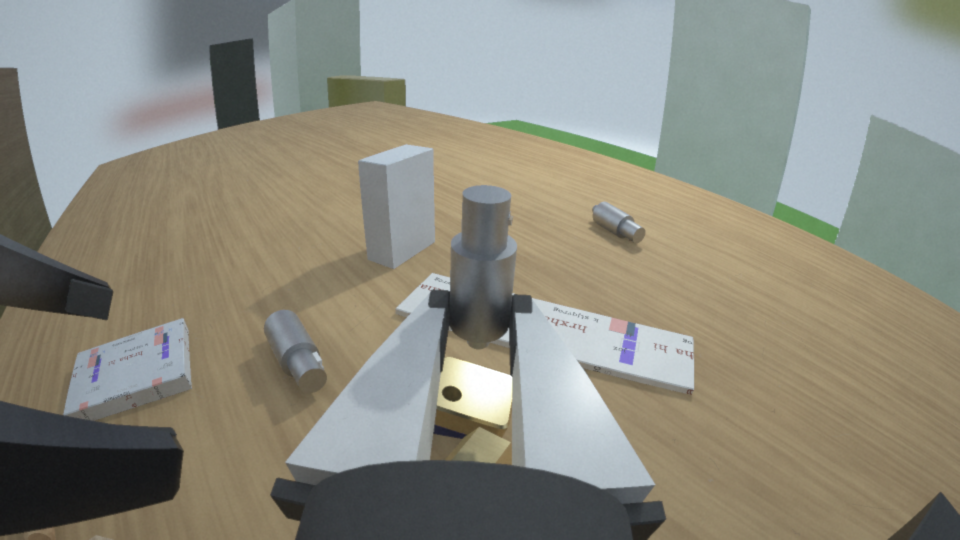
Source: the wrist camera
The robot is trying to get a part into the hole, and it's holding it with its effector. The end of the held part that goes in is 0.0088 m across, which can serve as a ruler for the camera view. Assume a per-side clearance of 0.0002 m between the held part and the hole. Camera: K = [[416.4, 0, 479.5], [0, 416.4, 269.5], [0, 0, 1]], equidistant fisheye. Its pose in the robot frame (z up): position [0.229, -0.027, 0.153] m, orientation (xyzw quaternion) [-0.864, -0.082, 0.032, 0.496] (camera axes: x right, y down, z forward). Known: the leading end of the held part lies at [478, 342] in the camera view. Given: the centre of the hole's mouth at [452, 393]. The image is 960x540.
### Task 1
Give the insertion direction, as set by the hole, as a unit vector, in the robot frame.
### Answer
[-0.23, 0.00, -0.97]
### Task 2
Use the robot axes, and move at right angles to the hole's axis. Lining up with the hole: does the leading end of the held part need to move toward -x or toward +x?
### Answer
-x
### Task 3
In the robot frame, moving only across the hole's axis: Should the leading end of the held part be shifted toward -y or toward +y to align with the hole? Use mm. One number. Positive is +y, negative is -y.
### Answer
-2.7
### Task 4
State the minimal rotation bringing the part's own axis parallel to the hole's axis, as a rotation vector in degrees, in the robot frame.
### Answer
[-2, 12, 0]
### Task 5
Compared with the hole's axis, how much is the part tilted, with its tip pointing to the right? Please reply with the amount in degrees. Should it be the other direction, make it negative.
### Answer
12
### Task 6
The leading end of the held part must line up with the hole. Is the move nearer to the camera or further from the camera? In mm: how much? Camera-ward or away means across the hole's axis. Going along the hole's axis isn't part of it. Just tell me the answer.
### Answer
2.8 mm nearer
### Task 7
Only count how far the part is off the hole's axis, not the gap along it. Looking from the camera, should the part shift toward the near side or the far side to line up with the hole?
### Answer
Near side
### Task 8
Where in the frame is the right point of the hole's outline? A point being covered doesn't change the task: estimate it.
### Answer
[461, 397]
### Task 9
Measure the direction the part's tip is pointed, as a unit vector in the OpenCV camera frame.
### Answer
[-0.05, 0.84, 0.53]
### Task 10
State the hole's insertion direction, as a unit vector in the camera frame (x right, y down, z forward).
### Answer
[-0.26, 0.81, 0.52]
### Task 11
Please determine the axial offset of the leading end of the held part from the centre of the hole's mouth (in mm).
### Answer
30.8
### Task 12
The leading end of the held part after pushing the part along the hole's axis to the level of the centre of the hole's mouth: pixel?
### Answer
[460, 391]
